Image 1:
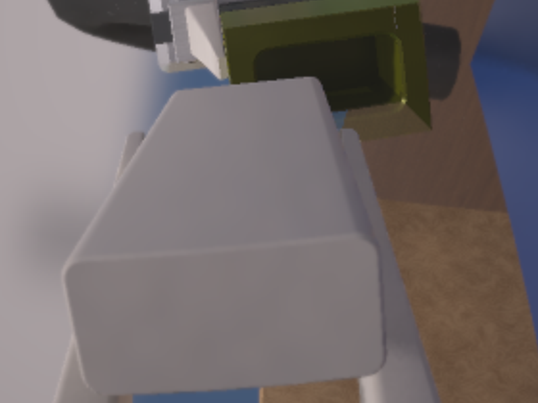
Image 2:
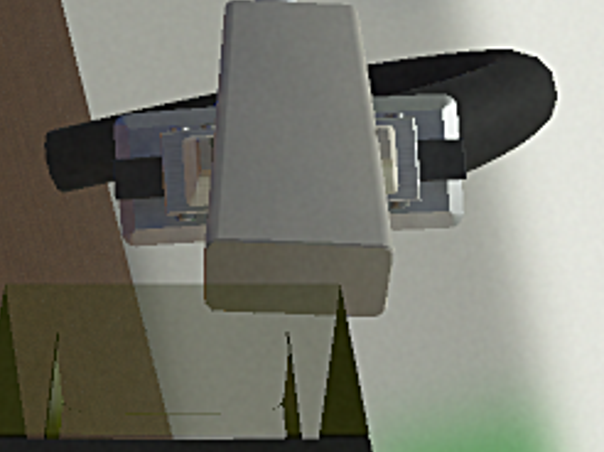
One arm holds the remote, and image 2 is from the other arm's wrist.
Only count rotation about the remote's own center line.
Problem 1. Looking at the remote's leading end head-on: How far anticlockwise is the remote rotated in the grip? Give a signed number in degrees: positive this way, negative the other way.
-6
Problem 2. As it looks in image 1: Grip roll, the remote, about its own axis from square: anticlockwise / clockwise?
Anticlockwise
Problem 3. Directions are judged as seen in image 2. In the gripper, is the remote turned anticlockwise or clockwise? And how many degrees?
Clockwise, 6°
